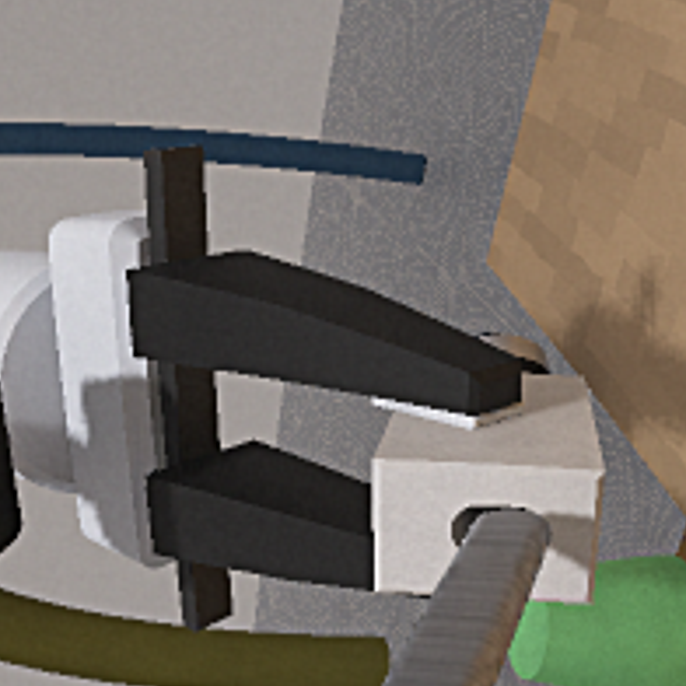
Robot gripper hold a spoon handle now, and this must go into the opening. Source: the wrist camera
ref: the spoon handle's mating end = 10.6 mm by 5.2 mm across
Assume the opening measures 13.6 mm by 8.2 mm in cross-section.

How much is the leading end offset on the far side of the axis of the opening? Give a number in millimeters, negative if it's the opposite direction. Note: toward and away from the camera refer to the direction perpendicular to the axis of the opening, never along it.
-5.0
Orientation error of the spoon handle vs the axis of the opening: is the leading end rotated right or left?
right
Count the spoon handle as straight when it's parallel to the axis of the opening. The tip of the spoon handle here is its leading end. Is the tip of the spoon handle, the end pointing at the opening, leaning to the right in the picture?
Yes
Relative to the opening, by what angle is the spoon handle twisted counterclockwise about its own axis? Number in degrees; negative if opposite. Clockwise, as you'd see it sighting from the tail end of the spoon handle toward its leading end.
4
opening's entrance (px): [498, 532]
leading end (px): [517, 520]
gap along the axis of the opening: 7.3 mm
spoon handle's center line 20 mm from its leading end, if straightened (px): [515, 584]
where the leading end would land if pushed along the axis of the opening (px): [518, 501]
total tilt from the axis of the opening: 9°
